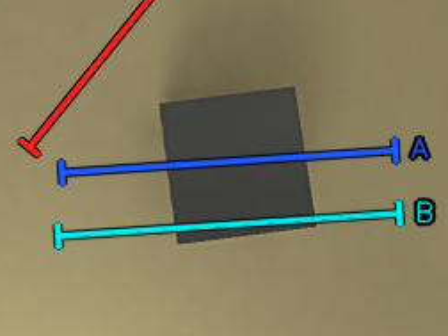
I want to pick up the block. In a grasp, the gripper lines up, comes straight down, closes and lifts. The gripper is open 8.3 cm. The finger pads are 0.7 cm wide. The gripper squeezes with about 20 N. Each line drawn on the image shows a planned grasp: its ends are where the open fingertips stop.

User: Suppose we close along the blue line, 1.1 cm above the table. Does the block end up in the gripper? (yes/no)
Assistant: yes
